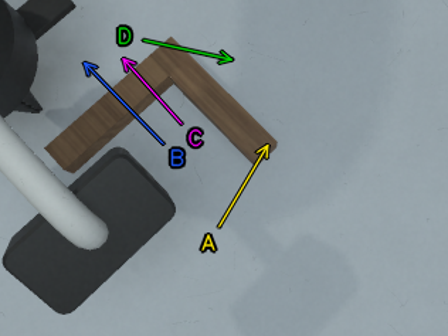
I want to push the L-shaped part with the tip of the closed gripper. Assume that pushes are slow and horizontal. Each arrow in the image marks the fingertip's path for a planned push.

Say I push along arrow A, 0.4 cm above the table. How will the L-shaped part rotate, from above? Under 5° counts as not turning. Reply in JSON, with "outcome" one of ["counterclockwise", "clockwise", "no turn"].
{"outcome": "counterclockwise"}
